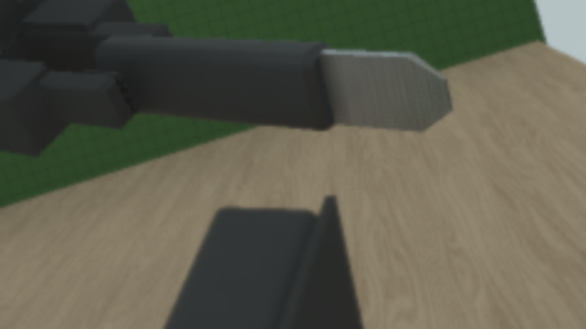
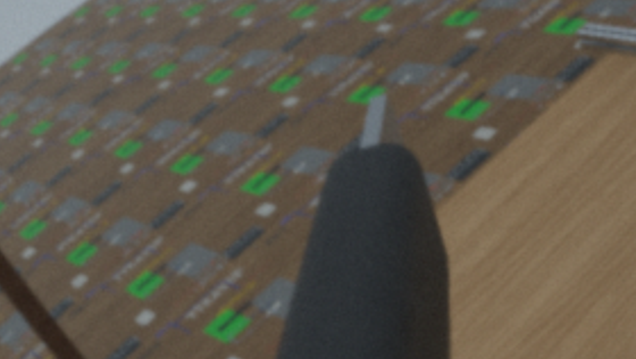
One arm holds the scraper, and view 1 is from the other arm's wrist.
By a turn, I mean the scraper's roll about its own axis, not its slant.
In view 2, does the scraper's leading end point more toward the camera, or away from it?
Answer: away
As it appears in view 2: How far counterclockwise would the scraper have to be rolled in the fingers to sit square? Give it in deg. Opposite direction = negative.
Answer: -15
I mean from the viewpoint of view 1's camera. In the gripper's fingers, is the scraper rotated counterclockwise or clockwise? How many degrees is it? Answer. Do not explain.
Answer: 15° clockwise
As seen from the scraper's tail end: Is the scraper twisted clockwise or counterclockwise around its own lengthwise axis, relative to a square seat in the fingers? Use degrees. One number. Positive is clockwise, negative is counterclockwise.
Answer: -15
